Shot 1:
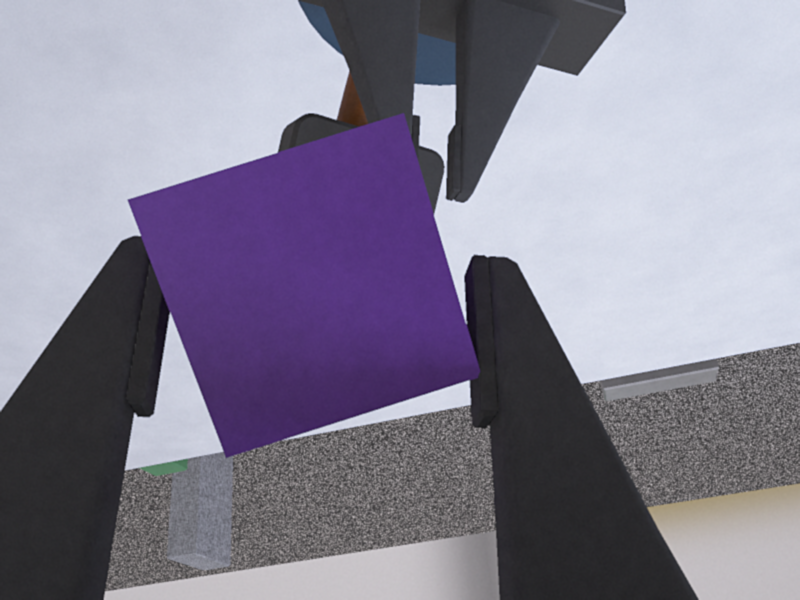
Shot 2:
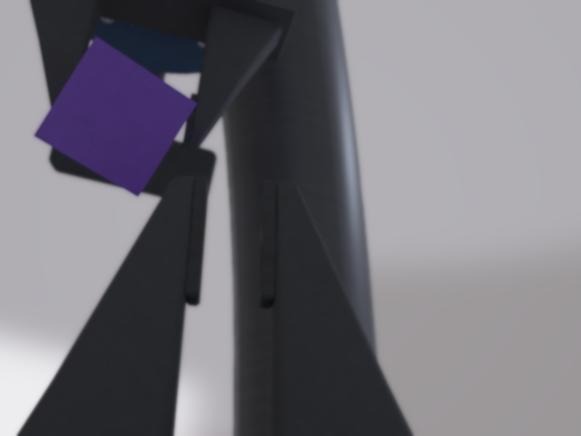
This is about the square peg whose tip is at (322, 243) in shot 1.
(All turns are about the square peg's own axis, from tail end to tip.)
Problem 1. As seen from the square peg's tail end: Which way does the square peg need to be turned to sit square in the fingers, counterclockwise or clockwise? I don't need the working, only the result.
clockwise
